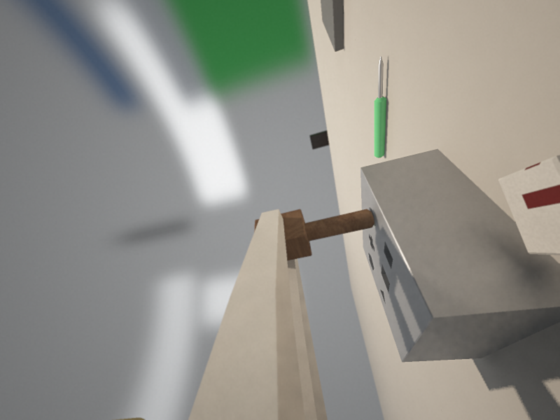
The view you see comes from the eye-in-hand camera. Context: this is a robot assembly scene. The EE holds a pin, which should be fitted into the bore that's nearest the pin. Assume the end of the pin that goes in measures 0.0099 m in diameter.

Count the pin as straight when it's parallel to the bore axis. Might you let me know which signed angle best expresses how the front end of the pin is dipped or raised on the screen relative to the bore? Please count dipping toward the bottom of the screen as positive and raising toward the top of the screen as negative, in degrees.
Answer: -1.8°
